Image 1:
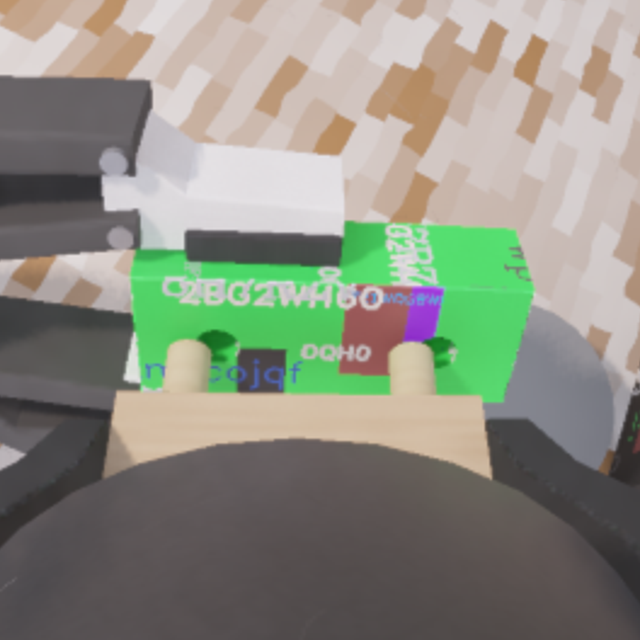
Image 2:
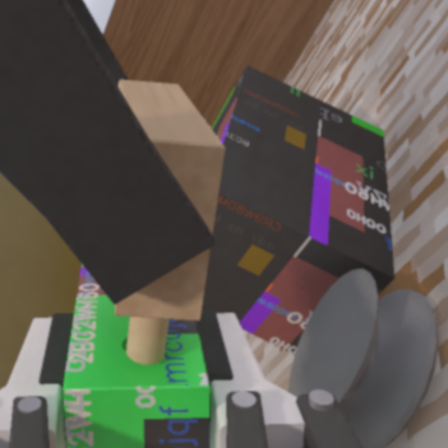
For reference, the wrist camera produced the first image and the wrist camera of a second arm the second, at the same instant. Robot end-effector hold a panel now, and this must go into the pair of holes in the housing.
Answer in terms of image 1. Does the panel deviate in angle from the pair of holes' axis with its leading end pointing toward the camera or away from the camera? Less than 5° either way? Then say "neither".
Toward
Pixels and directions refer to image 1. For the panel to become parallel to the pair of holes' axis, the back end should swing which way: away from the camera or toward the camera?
Toward
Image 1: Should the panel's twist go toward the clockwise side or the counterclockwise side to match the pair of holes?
clockwise
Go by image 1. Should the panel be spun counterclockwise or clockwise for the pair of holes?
Clockwise
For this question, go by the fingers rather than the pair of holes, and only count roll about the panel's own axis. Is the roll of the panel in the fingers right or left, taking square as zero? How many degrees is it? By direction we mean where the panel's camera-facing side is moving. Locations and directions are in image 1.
0°
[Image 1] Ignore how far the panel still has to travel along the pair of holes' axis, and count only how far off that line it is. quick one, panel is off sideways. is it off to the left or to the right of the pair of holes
to the left
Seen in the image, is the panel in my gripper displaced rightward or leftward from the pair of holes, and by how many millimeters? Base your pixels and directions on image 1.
Leftward, 5 mm
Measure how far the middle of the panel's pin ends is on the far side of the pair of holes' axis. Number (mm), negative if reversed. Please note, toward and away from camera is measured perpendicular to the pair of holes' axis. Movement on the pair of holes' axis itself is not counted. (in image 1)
0
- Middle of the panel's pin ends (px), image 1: (300, 352)
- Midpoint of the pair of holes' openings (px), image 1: (327, 350)
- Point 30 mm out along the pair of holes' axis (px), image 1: (331, 480)
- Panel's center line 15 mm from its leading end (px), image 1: (298, 420)
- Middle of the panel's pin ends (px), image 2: (138, 305)
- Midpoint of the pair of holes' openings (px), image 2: (138, 299)
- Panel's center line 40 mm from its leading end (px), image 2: (156, 148)
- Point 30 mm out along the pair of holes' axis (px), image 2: (135, 186)
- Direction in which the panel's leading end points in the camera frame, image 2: [-0.09, 0.95, 0.29]
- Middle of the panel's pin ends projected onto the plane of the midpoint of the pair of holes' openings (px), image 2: (138, 309)
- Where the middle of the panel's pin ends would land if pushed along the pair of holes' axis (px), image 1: (300, 349)
